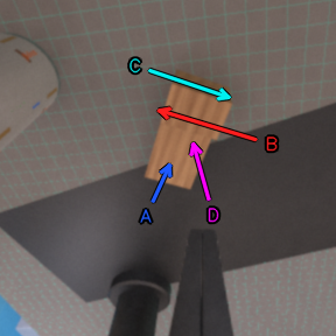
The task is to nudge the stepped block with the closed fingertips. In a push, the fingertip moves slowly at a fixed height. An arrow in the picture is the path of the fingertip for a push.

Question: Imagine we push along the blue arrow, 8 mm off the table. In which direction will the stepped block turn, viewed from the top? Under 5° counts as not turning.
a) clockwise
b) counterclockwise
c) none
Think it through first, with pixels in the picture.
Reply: The push goes from (153, 201) to (169, 165).
In the picture, it goes mostly up.
The center of mass is at (187, 126).
The push's line passes through the center of mass.
Pushing up, through the center of mass, slides it with almost no turn.
Answer: c
